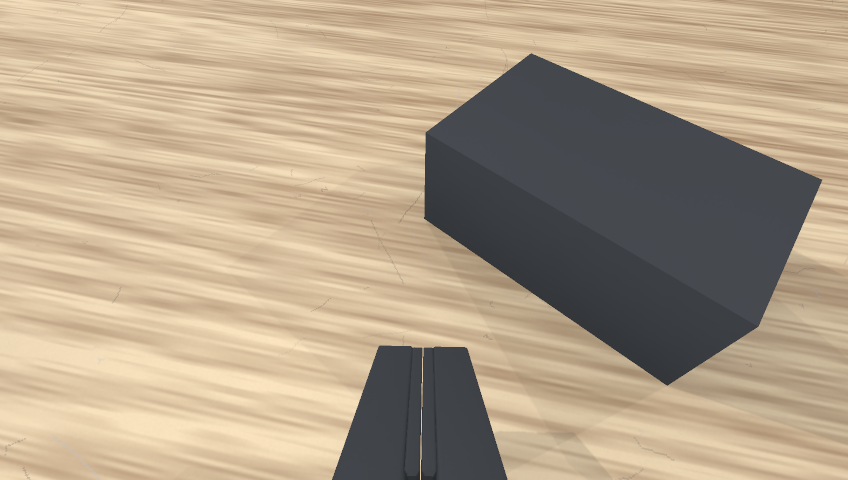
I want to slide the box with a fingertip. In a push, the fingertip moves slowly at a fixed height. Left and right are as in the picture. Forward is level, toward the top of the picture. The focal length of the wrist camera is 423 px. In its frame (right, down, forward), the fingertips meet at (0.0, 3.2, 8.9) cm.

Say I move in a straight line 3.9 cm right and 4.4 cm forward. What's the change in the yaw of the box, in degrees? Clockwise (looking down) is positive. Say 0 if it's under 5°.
0

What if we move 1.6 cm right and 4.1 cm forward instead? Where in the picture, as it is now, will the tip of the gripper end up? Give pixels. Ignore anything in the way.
(483, 237)

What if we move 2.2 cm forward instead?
(422, 301)
